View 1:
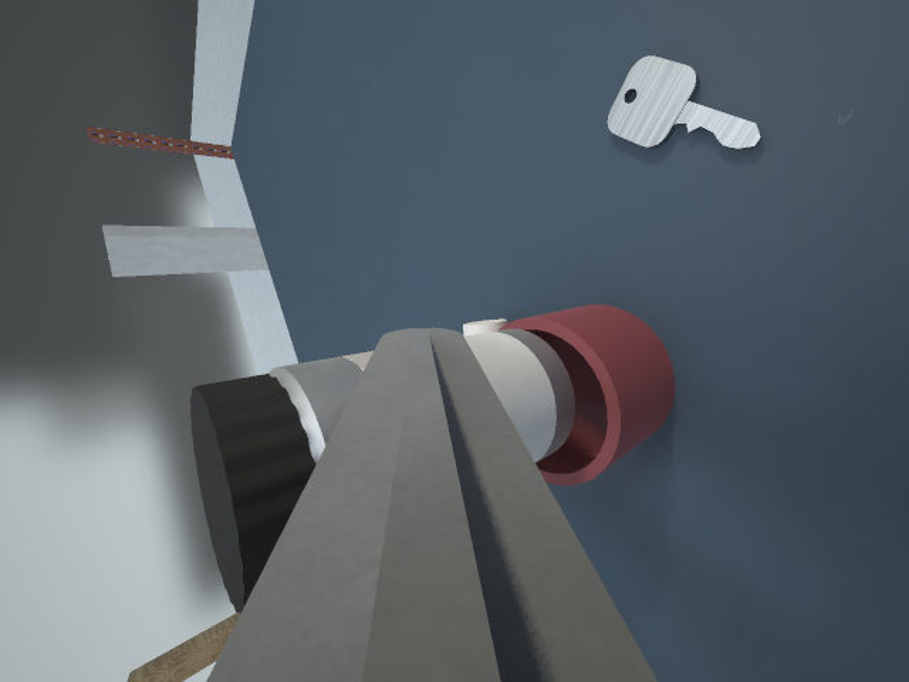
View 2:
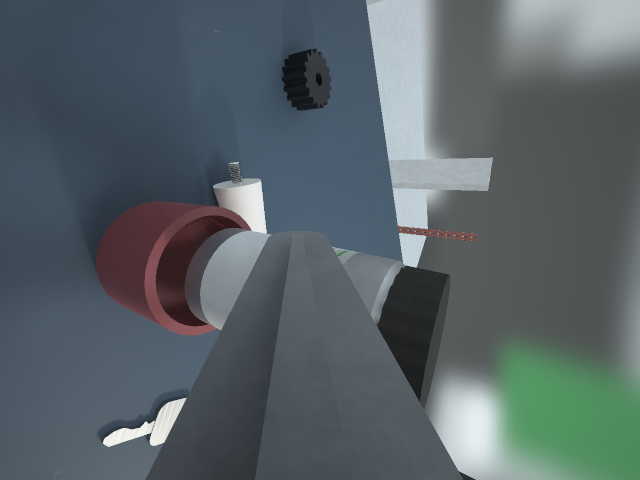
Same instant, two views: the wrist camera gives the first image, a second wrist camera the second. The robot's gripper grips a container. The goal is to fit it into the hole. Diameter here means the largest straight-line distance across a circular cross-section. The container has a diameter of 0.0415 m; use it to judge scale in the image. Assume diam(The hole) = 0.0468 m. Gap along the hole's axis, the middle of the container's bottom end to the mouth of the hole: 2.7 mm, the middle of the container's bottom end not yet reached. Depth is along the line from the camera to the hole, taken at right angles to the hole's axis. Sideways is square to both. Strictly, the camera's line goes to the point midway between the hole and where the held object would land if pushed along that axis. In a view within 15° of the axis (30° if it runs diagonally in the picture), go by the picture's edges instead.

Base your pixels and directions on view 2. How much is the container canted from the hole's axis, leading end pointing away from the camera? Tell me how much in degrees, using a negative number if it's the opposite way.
-1
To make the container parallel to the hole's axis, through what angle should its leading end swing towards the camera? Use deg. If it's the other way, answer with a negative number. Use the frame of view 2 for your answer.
-1
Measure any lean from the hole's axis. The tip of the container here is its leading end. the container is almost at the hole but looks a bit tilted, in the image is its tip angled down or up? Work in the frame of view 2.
its tip is angled up.
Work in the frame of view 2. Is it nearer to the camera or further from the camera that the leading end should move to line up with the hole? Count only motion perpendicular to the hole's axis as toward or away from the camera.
Nearer
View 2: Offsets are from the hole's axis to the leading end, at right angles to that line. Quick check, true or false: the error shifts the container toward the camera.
False
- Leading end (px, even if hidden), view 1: (521, 392)
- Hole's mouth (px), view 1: (537, 402)
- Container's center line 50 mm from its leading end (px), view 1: (386, 437)
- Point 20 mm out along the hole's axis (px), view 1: (494, 420)
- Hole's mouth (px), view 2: (212, 270)
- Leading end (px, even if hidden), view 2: (226, 274)
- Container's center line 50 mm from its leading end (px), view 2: (325, 307)
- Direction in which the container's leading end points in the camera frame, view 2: [-0.85, -0.16, 0.50]
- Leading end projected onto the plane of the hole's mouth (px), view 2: (222, 273)
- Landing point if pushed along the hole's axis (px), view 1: (526, 389)
